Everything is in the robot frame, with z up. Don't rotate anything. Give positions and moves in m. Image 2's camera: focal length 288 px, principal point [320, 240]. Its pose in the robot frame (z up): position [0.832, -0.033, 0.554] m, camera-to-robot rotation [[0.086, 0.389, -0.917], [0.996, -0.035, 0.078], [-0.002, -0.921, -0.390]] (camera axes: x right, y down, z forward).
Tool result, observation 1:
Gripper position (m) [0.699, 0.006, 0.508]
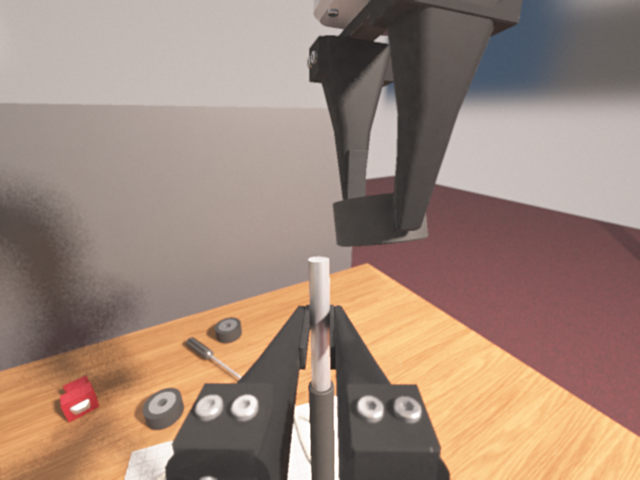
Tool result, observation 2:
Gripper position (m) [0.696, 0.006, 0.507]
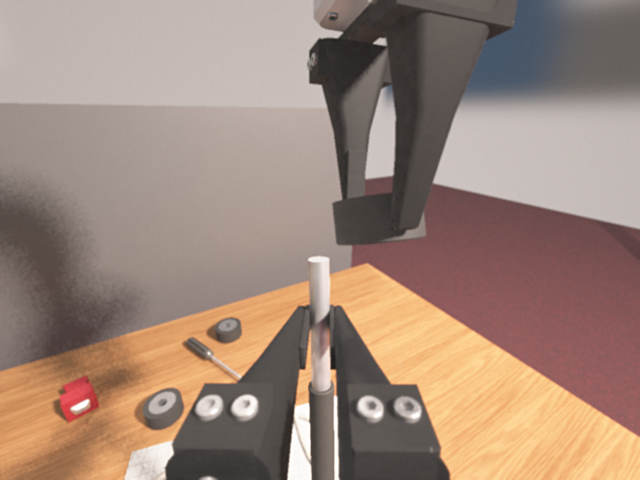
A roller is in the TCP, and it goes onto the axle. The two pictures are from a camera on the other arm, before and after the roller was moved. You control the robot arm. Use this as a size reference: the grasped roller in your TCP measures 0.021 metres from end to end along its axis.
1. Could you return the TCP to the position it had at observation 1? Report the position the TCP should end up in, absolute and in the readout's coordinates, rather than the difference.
[0.699, 0.006, 0.508]
